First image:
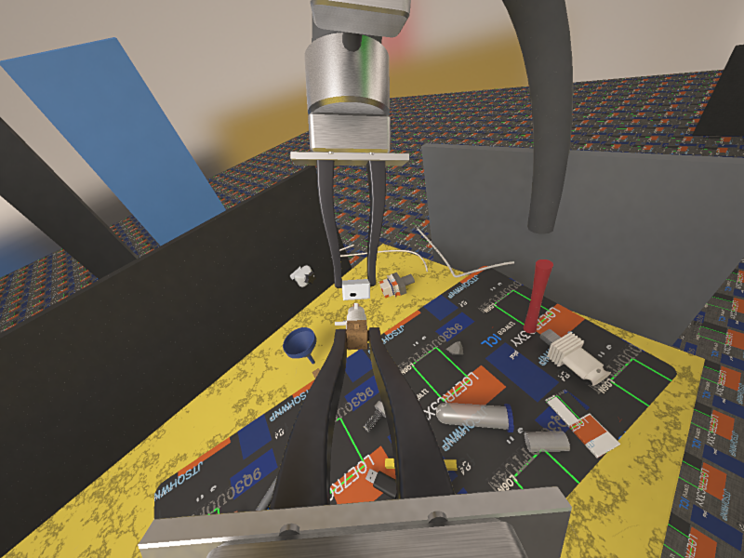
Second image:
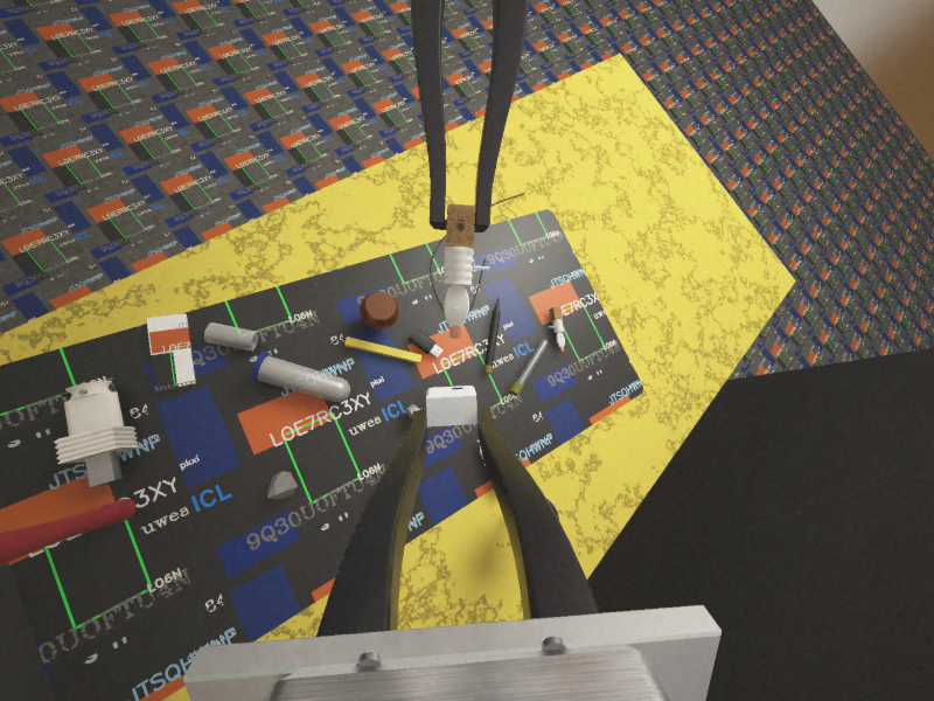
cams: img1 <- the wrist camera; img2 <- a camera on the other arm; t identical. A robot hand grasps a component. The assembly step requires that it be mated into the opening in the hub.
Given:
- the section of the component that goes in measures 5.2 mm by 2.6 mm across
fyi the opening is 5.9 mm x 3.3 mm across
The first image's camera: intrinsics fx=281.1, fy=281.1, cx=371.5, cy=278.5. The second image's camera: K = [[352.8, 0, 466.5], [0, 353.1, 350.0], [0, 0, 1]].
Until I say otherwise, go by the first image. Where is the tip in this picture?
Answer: (356, 305)

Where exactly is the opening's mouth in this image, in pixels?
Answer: (353, 294)

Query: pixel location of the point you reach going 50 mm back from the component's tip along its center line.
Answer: (356, 332)

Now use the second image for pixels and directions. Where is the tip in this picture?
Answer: (455, 338)

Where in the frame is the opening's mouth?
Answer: (457, 388)

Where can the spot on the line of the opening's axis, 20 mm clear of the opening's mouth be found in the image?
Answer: (455, 349)

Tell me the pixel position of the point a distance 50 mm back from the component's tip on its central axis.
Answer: (460, 233)

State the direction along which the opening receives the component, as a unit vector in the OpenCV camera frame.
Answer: [0.04, 0.98, 0.18]

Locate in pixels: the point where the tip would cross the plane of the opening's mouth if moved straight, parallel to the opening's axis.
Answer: (457, 388)

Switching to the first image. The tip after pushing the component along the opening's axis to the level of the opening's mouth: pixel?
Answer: (353, 294)

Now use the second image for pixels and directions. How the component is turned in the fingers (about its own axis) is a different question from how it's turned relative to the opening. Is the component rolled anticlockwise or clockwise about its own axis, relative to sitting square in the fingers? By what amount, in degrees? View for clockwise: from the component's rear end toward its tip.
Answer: Can't tell exactly from this view: somewhere between 27 degrees clockwise and 17 degrees anticlockwise. A closer look or another angle would help.

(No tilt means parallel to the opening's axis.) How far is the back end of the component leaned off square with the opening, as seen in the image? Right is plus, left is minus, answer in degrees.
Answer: 5°

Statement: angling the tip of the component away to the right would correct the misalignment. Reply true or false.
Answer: true

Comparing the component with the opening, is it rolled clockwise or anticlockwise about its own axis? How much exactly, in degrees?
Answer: Can't tell exactly from this view: probably between 5 degrees clockwise and 39 degrees anticlockwise. I'd look again from closer, or from another side.
